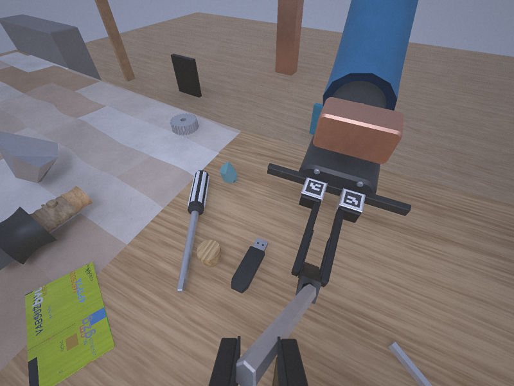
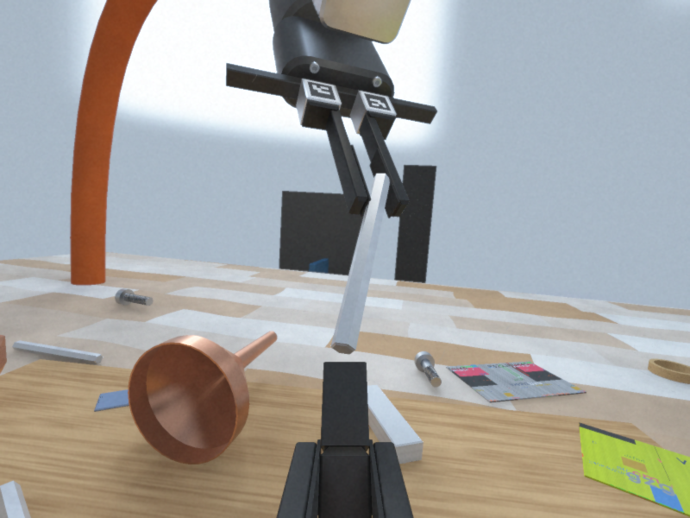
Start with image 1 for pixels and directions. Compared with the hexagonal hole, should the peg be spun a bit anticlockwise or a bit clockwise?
clockwise
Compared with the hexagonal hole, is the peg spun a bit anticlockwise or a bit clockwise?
anticlockwise
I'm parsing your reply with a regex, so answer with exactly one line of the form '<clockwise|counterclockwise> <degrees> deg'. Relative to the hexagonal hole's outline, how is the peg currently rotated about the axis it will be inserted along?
counterclockwise 20 deg
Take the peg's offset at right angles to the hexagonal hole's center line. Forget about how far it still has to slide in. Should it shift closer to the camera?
No
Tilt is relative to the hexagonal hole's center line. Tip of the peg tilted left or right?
Right
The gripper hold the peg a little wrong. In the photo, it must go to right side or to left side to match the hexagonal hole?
Left side
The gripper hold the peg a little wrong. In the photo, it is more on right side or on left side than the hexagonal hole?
Right side
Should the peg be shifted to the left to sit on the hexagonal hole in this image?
Yes
